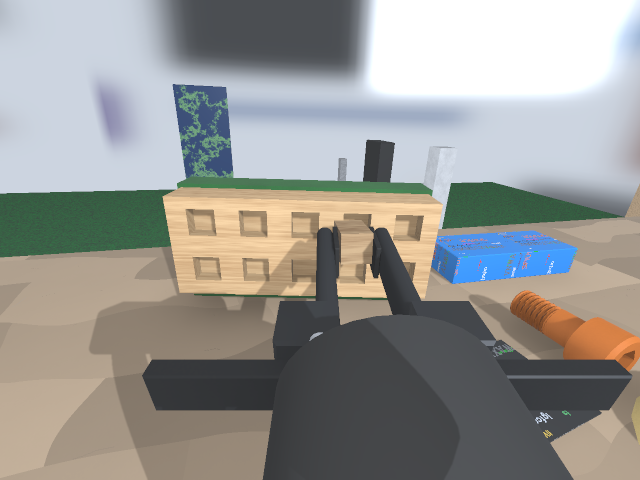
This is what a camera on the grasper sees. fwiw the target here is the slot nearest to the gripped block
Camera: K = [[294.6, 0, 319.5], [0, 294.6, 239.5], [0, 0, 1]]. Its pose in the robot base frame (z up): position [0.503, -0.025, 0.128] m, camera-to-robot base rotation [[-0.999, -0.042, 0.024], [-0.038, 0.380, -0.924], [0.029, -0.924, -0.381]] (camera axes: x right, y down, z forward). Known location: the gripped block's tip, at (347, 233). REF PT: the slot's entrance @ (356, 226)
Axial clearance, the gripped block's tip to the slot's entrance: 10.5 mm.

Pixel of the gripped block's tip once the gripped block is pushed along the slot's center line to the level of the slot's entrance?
(345, 227)
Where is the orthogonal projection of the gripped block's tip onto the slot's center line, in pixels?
(358, 233)
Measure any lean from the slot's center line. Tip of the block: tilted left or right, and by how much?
Left by 6°
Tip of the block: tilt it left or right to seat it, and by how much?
Right by 6°
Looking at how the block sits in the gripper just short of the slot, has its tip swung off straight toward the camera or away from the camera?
Its tip has swung 4° away from the camera.
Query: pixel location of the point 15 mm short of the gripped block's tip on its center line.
(352, 241)
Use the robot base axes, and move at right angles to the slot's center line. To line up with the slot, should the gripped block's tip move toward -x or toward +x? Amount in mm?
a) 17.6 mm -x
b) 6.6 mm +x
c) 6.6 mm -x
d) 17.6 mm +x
c
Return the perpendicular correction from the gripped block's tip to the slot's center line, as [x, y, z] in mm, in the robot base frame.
[-6.6, -0.3, 0.4]
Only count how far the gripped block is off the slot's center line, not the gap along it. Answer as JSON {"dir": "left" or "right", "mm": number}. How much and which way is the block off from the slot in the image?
{"dir": "left", "mm": 6.3}
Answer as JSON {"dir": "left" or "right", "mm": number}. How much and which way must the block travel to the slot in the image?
{"dir": "right", "mm": 6.3}
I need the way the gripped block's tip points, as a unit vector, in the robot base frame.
[0.11, -0.99, -0.10]
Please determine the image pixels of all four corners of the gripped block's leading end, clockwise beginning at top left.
(334, 220), (361, 219), (360, 245), (333, 246)
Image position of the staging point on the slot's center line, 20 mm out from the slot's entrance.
(361, 239)
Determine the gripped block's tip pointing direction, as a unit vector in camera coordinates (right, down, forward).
[-0.07, -0.29, 0.95]
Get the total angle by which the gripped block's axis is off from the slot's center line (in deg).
7
